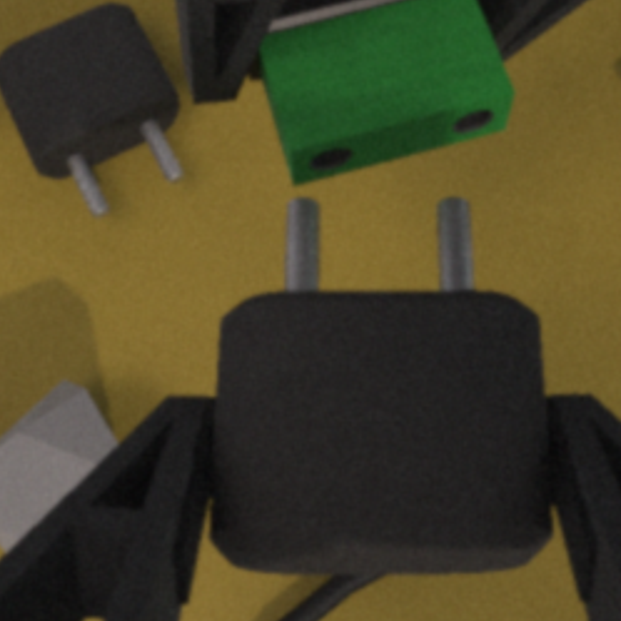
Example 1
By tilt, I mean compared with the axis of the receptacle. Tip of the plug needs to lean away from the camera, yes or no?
No
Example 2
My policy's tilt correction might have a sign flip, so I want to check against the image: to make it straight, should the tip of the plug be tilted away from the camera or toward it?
The tip should be tilted toward the camera.
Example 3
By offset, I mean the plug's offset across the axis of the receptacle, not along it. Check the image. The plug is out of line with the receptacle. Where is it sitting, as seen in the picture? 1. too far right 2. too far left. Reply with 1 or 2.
2
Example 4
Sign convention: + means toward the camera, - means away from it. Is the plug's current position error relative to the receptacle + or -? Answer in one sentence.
The error is -.
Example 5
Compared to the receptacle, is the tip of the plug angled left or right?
Right.
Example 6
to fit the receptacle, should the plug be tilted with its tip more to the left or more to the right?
left
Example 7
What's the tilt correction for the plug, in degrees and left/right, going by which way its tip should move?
16° left
